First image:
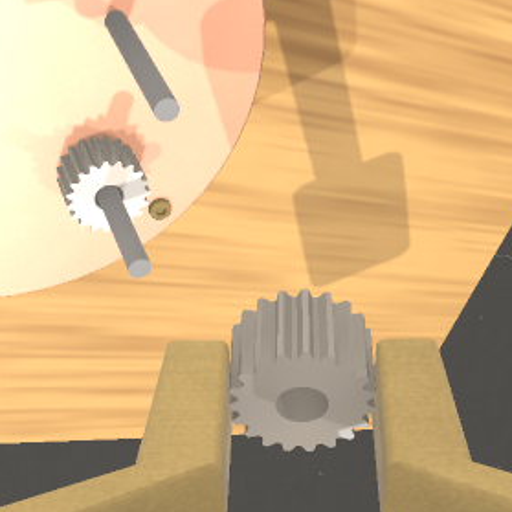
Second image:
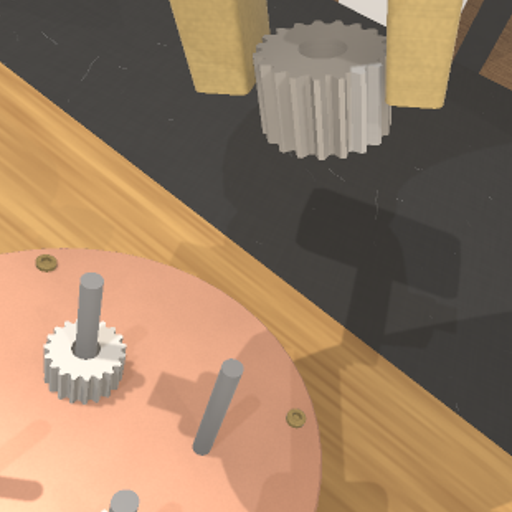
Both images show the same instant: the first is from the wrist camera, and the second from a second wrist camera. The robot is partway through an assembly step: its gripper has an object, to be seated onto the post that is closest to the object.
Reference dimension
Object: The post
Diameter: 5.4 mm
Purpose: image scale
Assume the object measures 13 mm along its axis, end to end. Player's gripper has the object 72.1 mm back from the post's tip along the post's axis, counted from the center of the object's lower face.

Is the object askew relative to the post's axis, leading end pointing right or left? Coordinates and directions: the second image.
right

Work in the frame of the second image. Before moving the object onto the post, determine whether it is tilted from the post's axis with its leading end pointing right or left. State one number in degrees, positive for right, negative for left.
21.8

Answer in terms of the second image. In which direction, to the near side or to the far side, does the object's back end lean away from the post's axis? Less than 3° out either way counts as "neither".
neither

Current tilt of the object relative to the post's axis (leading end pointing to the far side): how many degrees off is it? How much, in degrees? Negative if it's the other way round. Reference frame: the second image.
-0.4

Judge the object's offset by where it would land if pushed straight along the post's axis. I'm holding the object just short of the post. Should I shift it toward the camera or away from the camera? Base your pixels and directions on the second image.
I should shift it toward the camera.
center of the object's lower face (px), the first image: x=301, y=340
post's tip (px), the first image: x=167, y=110
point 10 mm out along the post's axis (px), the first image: x=181, y=135
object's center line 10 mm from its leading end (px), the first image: x=302, y=390
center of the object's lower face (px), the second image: x=326, y=125
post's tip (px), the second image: x=232, y=367
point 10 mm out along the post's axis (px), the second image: x=241, y=344
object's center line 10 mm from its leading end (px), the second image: x=323, y=65
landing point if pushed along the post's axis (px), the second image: x=233, y=364
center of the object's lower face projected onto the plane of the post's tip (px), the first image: x=166, y=106
